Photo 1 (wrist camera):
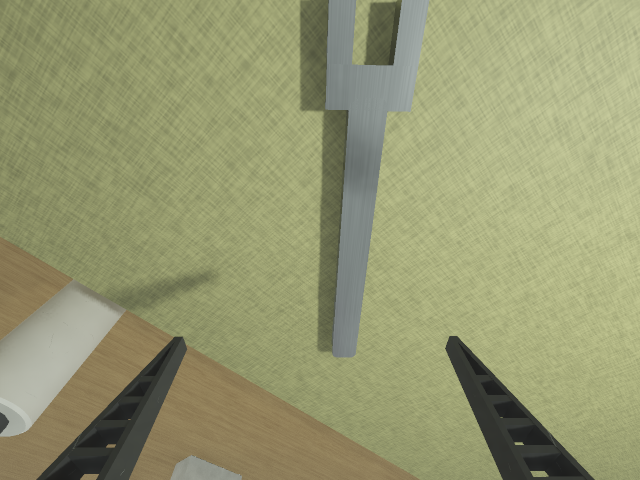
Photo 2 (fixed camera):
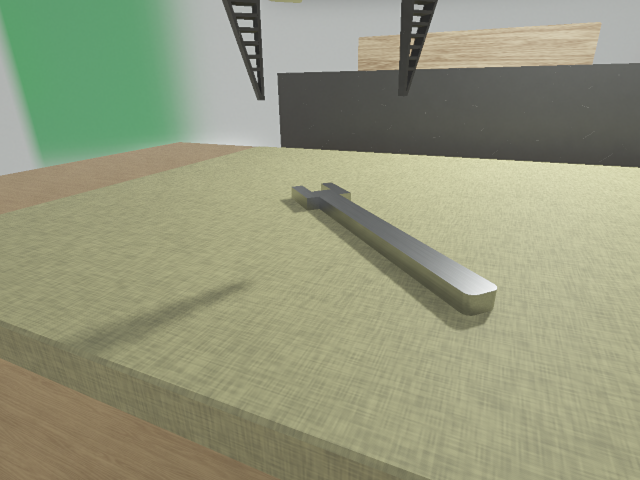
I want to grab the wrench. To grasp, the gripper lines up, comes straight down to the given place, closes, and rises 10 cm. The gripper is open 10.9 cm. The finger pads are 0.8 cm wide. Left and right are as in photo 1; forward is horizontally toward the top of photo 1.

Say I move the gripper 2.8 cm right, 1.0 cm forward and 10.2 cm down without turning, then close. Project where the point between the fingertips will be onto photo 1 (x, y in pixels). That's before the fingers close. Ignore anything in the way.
[355, 216]

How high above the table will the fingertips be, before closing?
0.7 cm

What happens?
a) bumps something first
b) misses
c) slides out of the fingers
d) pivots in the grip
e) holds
e
